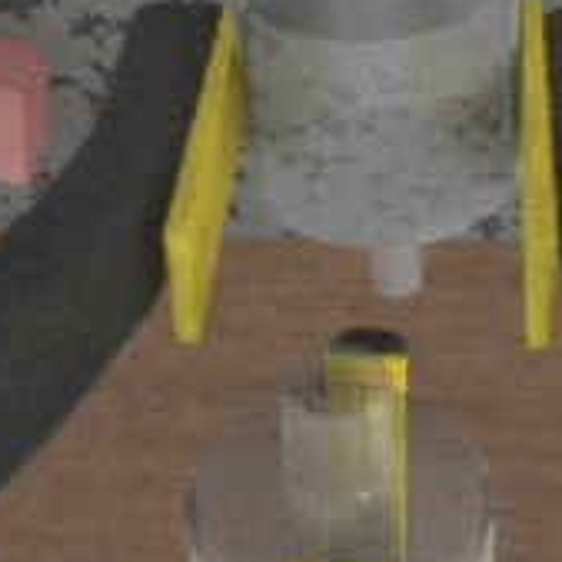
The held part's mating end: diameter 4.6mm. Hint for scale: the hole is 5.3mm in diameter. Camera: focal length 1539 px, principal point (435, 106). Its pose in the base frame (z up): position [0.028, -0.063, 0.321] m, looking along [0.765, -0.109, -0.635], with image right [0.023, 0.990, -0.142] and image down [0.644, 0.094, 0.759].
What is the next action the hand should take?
Swing the held part's tail end 3° right, pivoting on its tip. Shift the held part 5.5 mm left and 5.5 mm away from the camera. Then push it straight in.

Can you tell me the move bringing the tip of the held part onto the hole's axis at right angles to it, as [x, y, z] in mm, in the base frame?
[1.3, -6.5, -4.2]

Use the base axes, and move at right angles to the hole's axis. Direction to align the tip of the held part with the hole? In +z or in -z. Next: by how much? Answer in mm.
-z, 4.2 mm

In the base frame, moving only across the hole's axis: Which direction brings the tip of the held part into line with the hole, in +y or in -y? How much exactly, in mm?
-y, 6.5 mm

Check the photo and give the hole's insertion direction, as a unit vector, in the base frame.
[0.96, 0.01, 0.28]
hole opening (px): (336, 378)
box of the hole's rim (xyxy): [306, 358, 365, 399]
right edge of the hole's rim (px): (365, 377)
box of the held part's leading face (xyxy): [375, 267, 420, 297]
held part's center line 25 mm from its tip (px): (375, 17)
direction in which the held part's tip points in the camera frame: [0.05, 0.83, 0.56]
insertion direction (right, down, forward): [-0.01, 0.83, 0.56]
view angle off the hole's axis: 46°
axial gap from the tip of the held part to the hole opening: 15.7 mm
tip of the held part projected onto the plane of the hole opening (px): (399, 421)
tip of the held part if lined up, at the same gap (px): (330, 241)
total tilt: 3°
